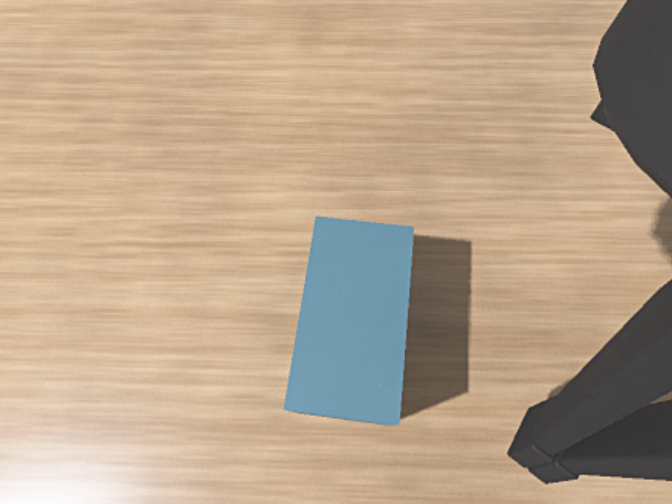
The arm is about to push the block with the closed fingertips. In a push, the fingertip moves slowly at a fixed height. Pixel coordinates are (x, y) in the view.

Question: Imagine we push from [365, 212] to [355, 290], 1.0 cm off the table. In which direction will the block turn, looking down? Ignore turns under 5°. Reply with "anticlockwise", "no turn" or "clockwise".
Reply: no turn
